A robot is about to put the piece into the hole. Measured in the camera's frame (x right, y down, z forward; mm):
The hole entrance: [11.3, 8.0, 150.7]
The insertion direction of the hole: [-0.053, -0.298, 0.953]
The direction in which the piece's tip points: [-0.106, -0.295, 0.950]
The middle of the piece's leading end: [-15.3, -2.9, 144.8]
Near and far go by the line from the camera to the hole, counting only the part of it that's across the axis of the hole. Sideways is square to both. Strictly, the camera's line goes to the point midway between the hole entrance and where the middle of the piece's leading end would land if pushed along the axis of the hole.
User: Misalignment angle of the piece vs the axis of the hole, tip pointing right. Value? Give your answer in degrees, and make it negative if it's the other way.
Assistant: -3
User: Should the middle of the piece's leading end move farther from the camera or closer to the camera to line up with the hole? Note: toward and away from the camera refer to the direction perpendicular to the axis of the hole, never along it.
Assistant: Farther
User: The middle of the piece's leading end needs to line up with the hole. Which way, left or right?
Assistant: Right
